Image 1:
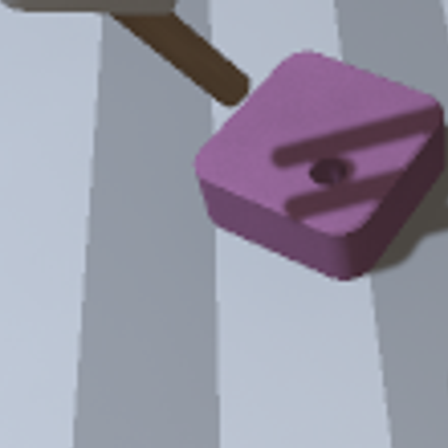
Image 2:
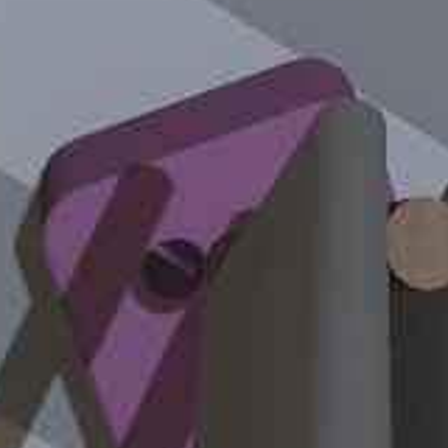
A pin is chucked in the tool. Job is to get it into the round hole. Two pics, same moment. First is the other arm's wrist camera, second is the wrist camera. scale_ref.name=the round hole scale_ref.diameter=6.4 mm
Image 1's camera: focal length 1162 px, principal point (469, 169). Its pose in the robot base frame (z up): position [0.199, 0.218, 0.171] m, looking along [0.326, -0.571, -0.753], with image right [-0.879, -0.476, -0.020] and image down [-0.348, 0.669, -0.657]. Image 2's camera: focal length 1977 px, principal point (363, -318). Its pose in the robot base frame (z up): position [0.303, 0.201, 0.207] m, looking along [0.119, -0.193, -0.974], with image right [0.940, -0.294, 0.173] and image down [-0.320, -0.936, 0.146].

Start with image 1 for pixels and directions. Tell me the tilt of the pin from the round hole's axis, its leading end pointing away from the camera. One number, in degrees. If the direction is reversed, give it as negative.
3

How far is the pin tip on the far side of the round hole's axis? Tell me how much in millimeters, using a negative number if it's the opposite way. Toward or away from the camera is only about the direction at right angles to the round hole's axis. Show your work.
Image 1: leading end at (235, 90), round hole at (327, 170)
Image 2: leading end at (237, 266), round hole at (175, 271)
Let g be the gap along the axis, d the offset away from image 1's camera, and s the offset to the right in image 1
s ≈ -12.5 mm
In image 1 it looks 14.9 mm out along the axis: 0.67 g + 0.75 d + 0.03 s = 14.9
In image 2 it looks 5.5 mm across the axis (right is positive): 0.78 d - 0.63 s = 5.5
Solving: g = 26.2 mm, d = -3.0 mm
So: -3.0

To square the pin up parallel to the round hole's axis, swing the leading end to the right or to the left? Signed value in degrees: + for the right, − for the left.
-28
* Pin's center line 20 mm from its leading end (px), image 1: (151, 21)
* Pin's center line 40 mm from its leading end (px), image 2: (393, 246)
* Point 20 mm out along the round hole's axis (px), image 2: (192, 364)
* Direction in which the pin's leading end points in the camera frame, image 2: [-0.33, 0.30, 0.89]
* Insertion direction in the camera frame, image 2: [-0.17, -0.15, 0.97]
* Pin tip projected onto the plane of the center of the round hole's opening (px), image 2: (209, 154)
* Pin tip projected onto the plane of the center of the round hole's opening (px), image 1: (260, 196)

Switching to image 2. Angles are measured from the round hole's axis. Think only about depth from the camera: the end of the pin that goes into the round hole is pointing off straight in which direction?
Away from the camera

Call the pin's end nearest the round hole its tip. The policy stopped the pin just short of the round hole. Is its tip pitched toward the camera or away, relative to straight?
Its tip is pitched away from the camera.
